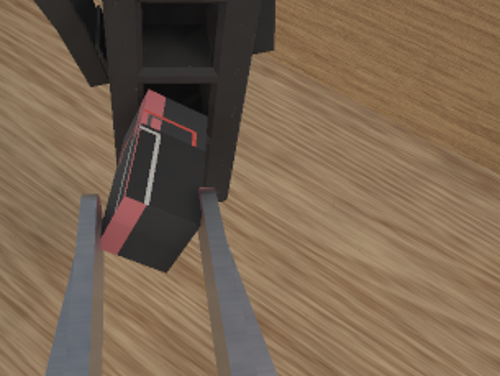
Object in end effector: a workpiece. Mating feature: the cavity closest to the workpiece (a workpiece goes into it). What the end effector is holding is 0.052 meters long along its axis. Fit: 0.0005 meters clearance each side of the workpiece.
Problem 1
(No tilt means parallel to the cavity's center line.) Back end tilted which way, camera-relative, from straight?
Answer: Toward the camera.
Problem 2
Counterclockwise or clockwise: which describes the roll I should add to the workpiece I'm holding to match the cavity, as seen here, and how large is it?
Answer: Counterclockwise, 23°.
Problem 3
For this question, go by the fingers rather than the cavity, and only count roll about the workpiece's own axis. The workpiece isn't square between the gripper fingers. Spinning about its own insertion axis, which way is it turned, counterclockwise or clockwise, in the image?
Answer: clockwise
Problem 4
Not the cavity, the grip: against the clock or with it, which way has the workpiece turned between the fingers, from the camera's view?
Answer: with
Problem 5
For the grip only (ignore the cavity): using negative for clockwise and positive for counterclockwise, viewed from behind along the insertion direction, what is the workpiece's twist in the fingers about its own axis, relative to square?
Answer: -26°
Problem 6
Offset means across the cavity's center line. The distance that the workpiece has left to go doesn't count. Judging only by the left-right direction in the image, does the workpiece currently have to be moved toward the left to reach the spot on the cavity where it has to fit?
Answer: No
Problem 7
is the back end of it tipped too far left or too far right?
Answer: left
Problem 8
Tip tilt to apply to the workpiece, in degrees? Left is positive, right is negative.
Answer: +7°
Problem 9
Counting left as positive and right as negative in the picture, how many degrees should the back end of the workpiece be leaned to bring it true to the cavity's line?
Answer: -7°
